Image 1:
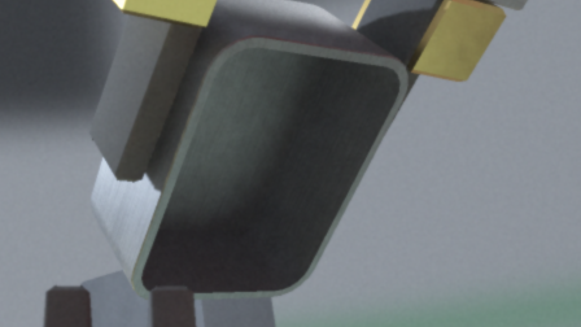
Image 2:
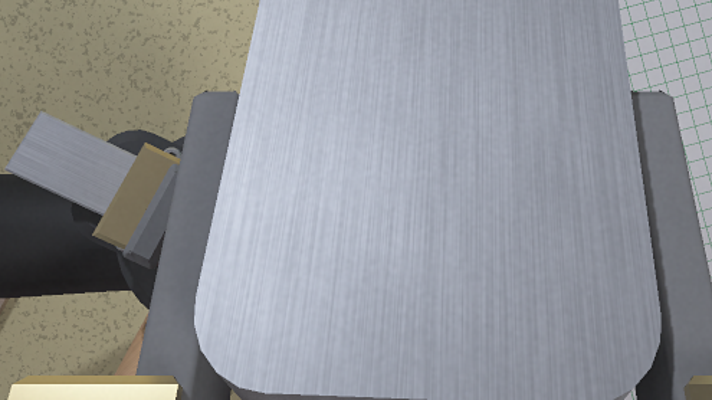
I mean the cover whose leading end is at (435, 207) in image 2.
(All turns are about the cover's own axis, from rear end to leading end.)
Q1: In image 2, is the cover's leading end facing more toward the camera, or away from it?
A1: Away
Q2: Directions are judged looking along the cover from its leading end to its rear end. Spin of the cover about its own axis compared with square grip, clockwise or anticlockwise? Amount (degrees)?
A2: 2° anticlockwise
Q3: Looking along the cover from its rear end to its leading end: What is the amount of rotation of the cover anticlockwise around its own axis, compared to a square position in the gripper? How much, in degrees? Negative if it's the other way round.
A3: -2
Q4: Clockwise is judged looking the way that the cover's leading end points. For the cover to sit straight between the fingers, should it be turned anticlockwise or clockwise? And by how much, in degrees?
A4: 2° anticlockwise
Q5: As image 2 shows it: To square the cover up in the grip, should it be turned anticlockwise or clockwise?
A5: Anticlockwise
